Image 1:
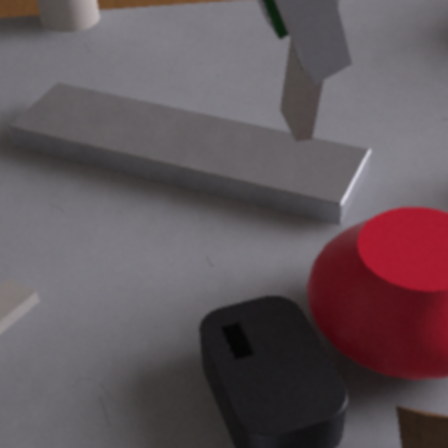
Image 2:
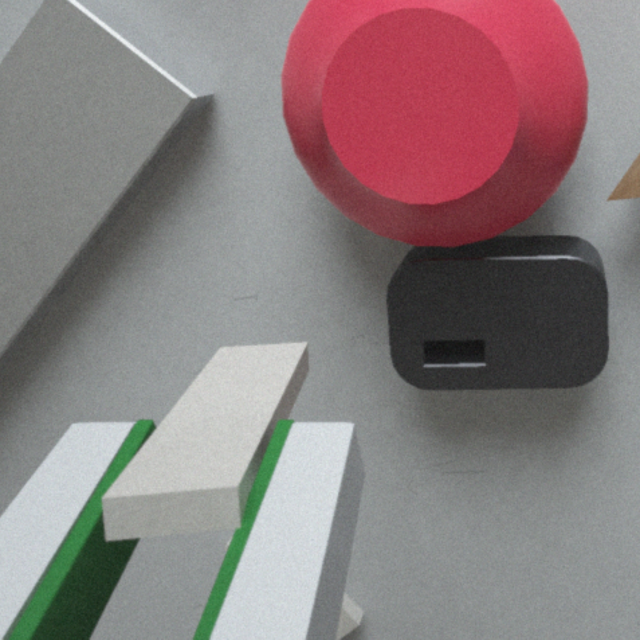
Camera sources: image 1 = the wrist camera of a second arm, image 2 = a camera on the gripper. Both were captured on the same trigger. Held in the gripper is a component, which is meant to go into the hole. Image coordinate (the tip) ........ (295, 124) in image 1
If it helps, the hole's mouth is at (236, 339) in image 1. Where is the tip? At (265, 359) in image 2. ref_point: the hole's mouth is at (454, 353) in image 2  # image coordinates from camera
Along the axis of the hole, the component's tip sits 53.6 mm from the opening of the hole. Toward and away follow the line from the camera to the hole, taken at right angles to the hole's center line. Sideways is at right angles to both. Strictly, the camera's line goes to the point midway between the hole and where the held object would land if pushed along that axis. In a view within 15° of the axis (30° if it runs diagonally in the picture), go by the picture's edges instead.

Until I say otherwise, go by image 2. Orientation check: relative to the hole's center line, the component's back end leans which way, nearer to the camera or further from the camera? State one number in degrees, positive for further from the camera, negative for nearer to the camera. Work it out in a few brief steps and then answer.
Tip at (265, 359)
30 mm back along its center line: (202, 463)
If it were straight, that would be at (160, 479)
The difference has a component of 29.7 px nearer to the camera
At about 7.92 px/mm, that's 29.7 / 7.92 = 3.8 mm
Its back end leans asin(3.8 / 30) = 7° that way, so its tip points further from the camera
=> -7

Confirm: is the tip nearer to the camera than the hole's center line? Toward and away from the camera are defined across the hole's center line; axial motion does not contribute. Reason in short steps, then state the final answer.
Image 2: tip at (265, 359), hole at (454, 353)
Image 1: tip at (295, 124), hole at (236, 339)
Let g be the gap along the axis, d the offset away from image 2's camera, and s the offset to the right in image 2
s ≈ -29.7 mm
In image 2 it looks 8.7 mm out along the axis: 0.44 g + 0.88 d + 0.17 s = 8.7
In image 1 it looks 55.8 mm out along the axis: 0.68 g + 0.16 d - 0.71 s = 55.8
Solving: g = 53.7 mm, d = -11.2 mm
=> yes

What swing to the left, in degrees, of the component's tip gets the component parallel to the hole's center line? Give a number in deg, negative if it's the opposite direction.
-6
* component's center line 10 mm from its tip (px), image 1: (301, 92)
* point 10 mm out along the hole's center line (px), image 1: (235, 315)
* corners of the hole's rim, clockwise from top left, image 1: (220, 326), (238, 321), (254, 353), (235, 359)
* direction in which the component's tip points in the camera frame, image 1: [-0.11, 0.56, 0.82]
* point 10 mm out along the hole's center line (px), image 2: (447, 373)
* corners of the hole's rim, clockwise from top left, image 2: (423, 342), (483, 341), (484, 364), (424, 365)
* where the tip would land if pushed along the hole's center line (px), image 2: (359, 251)
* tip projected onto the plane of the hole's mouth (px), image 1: (290, 276)

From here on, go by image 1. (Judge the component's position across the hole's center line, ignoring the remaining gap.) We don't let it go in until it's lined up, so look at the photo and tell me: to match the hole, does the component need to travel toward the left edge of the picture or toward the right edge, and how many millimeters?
Toward the left edge, 16.3 mm

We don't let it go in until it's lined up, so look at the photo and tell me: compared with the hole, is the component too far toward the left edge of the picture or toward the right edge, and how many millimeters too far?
Toward the right edge, 16.3 mm

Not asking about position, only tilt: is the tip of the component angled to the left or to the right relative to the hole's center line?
left

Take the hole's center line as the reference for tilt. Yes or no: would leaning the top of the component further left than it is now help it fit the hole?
yes
